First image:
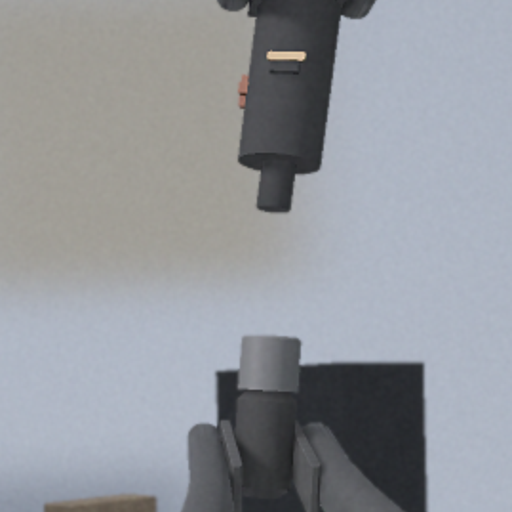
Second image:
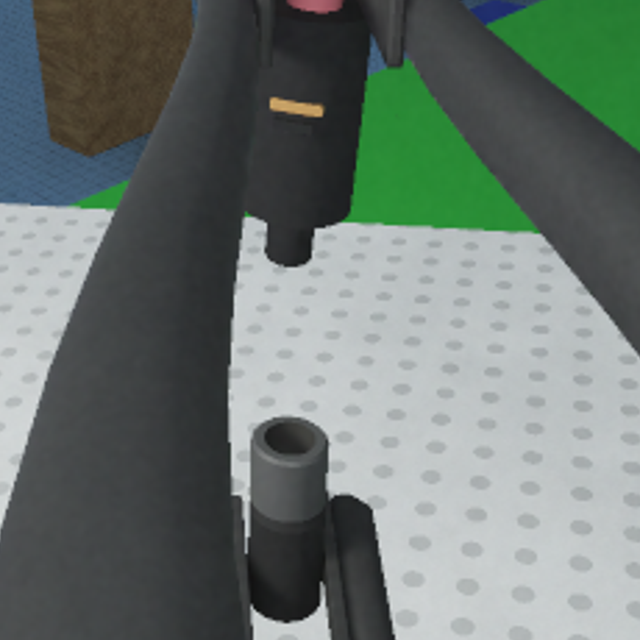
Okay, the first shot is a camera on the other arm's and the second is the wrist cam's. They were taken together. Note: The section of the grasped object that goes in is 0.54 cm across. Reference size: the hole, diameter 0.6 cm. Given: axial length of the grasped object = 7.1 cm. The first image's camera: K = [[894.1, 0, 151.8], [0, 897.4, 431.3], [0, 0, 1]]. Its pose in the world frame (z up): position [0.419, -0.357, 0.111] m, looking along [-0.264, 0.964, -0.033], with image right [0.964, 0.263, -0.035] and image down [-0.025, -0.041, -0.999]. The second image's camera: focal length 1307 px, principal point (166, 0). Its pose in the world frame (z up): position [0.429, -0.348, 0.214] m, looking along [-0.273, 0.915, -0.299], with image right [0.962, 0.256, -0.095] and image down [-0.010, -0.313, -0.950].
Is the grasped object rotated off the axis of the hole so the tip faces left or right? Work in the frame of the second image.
Left
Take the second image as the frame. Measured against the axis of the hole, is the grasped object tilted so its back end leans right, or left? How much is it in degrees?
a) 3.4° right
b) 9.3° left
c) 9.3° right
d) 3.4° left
a
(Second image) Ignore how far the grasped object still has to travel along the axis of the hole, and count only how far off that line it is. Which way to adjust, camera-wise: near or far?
Near.
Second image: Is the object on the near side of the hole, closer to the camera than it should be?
No
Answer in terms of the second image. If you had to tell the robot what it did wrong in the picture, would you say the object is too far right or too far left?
I'd say it's too far left.
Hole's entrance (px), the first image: (271, 336)
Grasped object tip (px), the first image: (273, 209)
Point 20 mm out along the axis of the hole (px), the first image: (281, 201)
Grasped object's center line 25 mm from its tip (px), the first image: (294, 46)
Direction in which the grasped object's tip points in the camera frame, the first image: [-0.12, 0.99, 0.06]
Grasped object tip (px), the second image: (287, 255)
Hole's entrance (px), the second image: (290, 438)
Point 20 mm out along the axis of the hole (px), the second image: (296, 286)
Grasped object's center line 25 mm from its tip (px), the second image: (309, 53)
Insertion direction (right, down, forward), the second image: [0.00, 0.94, 0.33]
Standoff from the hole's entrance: 20 mm
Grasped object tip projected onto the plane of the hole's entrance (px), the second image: (282, 402)
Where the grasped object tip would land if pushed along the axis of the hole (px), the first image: (264, 338)
